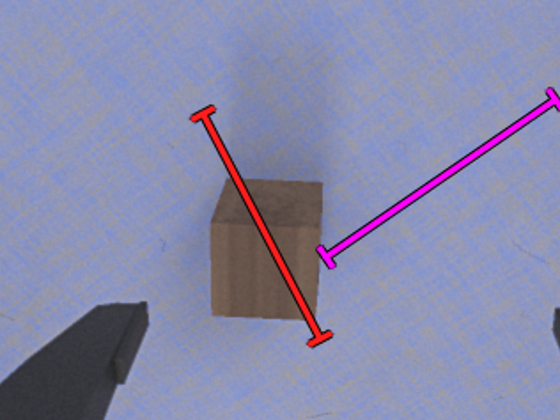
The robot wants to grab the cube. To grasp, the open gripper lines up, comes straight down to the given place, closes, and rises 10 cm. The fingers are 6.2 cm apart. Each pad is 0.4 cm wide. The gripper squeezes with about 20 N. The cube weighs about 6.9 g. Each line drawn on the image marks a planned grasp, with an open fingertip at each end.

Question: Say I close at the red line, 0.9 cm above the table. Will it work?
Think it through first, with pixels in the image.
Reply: Open fingertips: (203, 113) and (320, 338)
Way in: clear.
The fingers overlap it by 1.3 cm from their tips.
Width at the pads: 2.6 cm
Once gripped, the pads press on it about 20° from head-on.
Weight: about 6.9 g
Center of mass: (269, 246), 0.1 cm horizontally from the middle of where it's gripped
The pads can hold that.
Answer: Yes
